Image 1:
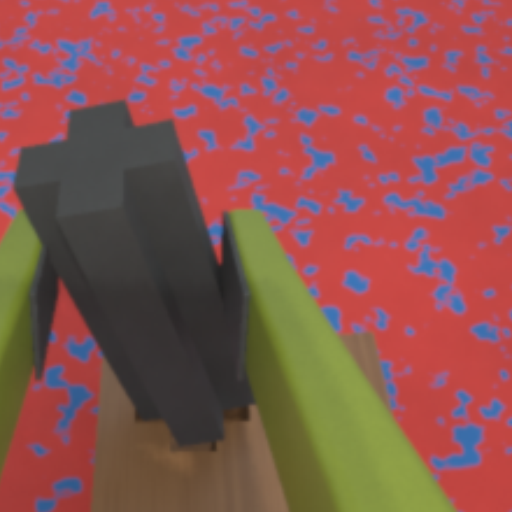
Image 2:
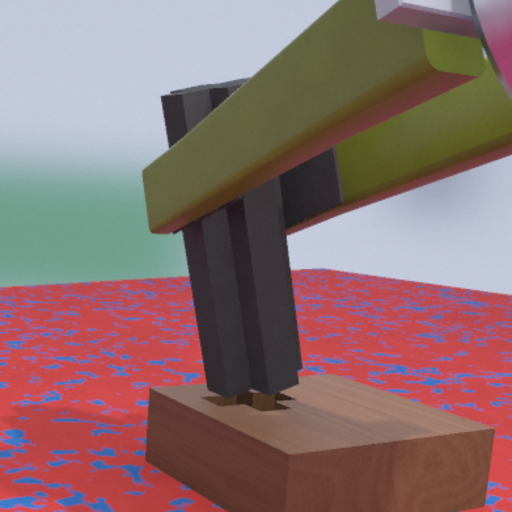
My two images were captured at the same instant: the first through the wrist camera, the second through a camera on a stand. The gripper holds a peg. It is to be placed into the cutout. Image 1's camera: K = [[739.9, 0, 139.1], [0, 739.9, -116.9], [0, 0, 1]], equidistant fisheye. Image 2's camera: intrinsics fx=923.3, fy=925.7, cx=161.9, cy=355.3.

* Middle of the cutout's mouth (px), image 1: (192,404)
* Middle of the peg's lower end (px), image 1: (199,395)
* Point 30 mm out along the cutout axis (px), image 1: (198,346)
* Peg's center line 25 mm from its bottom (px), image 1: (177,348)
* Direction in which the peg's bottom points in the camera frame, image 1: [0.26, 0.90, 0.34]
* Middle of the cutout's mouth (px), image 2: (249,398)
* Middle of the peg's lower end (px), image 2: (255,379)
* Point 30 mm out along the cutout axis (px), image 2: (256,305)
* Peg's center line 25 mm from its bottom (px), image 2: (245,304)
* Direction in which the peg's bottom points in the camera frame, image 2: [0.16, 0.93, 0.33]
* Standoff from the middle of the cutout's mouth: 6.4 mm
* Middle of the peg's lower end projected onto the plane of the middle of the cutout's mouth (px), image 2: (253,398)
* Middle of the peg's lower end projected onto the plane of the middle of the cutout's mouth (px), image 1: (197,406)
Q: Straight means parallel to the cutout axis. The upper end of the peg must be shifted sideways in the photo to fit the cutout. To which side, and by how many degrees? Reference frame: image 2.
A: Right, 12°
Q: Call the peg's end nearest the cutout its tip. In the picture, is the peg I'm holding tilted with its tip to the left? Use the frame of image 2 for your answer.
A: No
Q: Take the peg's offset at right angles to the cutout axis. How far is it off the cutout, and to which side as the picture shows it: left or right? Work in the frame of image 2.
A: 1.6 mm to the right
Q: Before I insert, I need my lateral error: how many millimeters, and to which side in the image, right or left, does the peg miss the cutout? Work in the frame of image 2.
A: 1.6 mm, right
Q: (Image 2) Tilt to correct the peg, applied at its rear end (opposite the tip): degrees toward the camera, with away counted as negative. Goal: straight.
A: -9°
